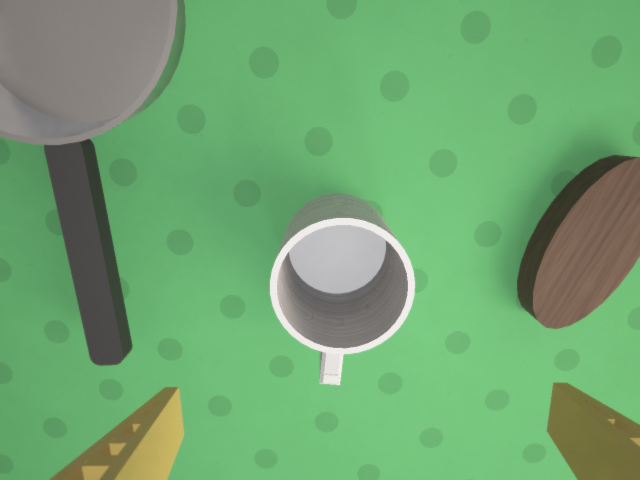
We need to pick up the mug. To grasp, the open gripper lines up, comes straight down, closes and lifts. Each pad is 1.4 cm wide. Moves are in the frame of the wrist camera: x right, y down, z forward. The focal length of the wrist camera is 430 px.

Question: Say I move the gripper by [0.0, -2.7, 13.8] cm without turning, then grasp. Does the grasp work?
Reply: Yes
